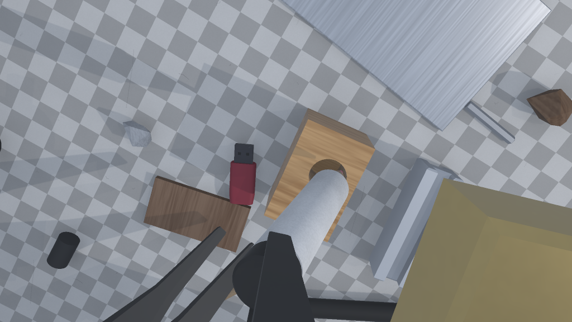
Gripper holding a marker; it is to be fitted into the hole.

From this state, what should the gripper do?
Swing the marker's rear end 14.9 degrees right and 3.5 degrees away from the camera, pivoting on its leading end. Shift the marker 8 mm left and 4 mm away from the camera. Then guide it straight in.
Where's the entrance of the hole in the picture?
(327, 177)
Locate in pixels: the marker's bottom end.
(340, 172)
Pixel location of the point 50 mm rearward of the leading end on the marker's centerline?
(318, 203)
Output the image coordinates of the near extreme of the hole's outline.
(324, 159)
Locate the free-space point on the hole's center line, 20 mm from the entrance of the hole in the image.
(329, 189)
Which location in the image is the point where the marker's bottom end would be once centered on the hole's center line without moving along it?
(328, 182)
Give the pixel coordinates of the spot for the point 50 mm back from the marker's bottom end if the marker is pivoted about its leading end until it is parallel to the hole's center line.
(349, 205)
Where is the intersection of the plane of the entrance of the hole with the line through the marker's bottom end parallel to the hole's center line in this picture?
(339, 167)
